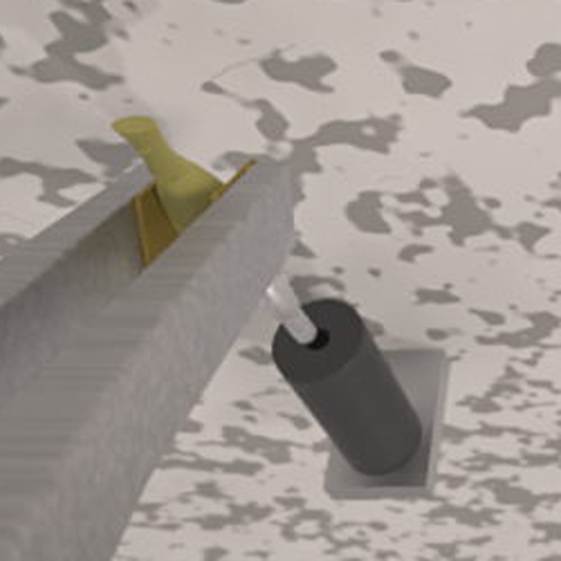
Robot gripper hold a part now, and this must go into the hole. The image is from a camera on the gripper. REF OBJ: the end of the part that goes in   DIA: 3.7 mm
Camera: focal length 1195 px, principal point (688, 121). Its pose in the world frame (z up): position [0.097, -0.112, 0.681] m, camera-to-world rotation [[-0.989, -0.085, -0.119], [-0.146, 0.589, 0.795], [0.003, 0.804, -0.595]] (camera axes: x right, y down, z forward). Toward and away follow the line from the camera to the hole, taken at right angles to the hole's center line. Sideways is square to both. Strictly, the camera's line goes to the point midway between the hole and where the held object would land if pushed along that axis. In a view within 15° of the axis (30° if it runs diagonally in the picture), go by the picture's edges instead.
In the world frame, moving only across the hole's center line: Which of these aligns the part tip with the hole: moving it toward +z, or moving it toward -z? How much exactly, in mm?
-z, 3.1 mm

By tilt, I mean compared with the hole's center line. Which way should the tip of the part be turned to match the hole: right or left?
Left

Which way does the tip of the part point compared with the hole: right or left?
Right

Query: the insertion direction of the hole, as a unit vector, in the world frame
[-0.19, 0.98, 0.00]

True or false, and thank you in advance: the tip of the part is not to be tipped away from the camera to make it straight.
True

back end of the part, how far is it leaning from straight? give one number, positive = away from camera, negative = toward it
-4°

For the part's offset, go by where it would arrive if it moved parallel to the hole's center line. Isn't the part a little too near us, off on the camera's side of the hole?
Yes

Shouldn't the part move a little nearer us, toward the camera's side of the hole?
No

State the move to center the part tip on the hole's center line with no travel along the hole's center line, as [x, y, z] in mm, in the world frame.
[1.0, 0.2, -3.1]

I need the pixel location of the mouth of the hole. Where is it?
(317, 339)

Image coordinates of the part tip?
(305, 333)

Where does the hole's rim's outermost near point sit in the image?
(323, 347)

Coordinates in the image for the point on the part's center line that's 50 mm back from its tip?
(193, 197)

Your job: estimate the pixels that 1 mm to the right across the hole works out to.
5.9

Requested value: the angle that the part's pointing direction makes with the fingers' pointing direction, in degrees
50 degrees

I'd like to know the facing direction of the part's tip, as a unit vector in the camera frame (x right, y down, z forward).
[0.04, 0.53, 0.85]

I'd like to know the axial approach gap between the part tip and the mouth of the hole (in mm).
8.4 mm

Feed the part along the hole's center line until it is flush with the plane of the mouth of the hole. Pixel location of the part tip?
(320, 354)

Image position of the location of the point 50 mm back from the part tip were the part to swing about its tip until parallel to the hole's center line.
(197, 172)

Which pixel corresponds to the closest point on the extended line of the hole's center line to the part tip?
(303, 317)
